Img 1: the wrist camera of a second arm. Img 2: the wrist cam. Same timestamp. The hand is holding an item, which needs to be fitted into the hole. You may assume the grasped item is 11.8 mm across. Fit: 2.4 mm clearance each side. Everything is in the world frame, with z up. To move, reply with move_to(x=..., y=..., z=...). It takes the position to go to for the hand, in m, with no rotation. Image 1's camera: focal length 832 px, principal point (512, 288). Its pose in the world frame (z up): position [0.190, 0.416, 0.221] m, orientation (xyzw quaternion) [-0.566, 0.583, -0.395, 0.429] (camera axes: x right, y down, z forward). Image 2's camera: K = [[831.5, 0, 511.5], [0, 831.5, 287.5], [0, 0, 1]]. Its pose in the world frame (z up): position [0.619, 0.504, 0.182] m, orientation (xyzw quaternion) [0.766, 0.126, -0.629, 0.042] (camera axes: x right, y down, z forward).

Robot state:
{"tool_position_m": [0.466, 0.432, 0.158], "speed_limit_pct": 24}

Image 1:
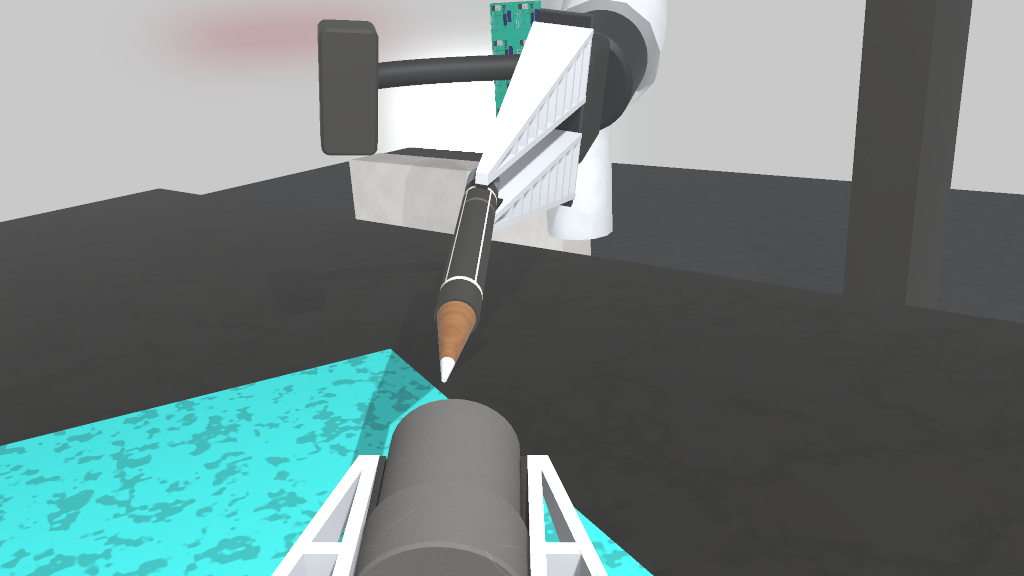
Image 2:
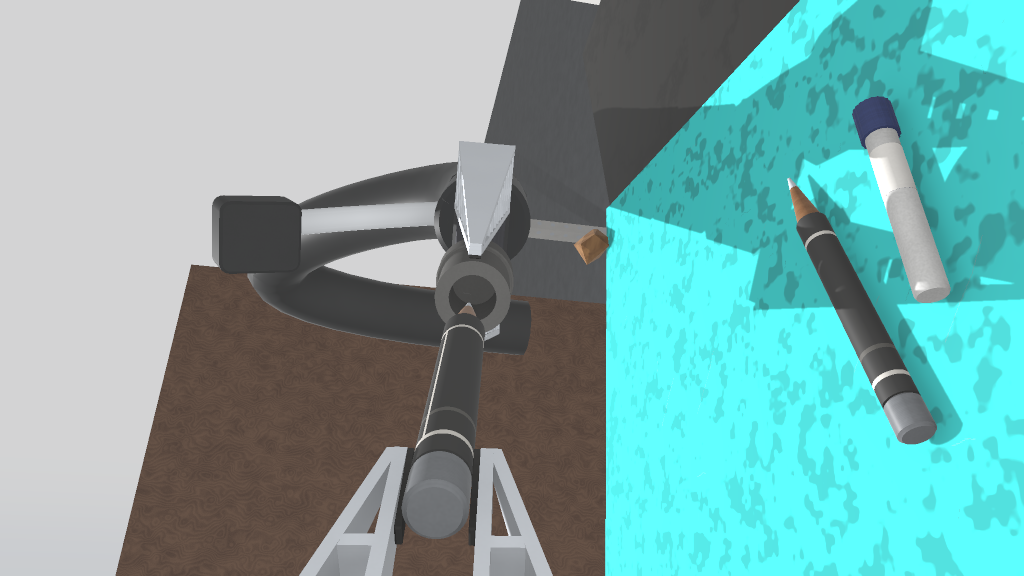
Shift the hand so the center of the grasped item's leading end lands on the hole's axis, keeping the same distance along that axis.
move_to(x=0.466, y=0.428, z=0.157)

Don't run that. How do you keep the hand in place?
move_to(x=0.466, y=0.432, z=0.158)
